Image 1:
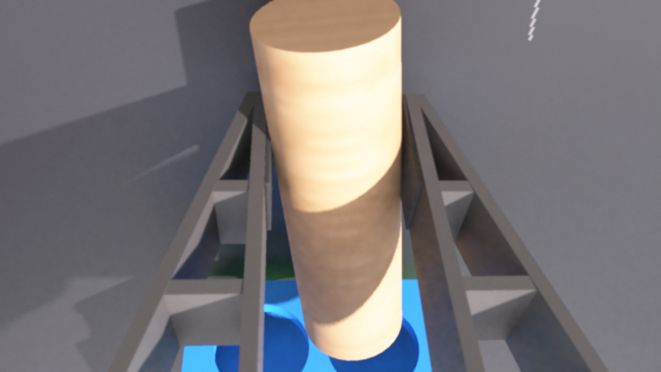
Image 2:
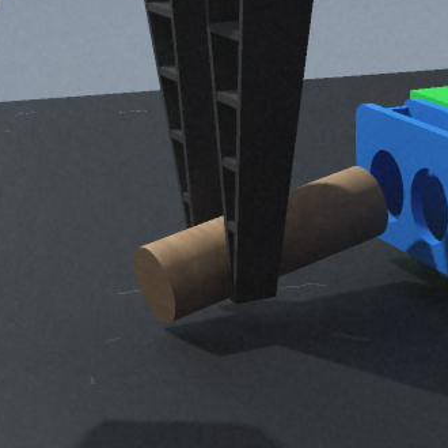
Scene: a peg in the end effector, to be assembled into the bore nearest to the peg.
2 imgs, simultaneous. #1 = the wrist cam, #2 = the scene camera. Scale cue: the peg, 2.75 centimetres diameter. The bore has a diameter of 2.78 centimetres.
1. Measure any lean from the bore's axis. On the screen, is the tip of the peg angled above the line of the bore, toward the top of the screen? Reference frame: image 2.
Yes

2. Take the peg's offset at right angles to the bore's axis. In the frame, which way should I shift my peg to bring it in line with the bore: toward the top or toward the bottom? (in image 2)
top

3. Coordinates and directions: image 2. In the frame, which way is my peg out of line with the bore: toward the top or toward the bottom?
bottom

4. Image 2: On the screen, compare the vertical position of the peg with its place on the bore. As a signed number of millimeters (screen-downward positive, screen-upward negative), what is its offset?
+4.5 mm

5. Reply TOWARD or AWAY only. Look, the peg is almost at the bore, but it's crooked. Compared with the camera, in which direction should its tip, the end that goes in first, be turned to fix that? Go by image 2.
TOWARD

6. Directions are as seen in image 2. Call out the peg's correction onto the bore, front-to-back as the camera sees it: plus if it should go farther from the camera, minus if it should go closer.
+6.1 mm

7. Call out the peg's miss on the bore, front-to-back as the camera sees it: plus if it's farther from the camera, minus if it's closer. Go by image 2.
-6.1 mm
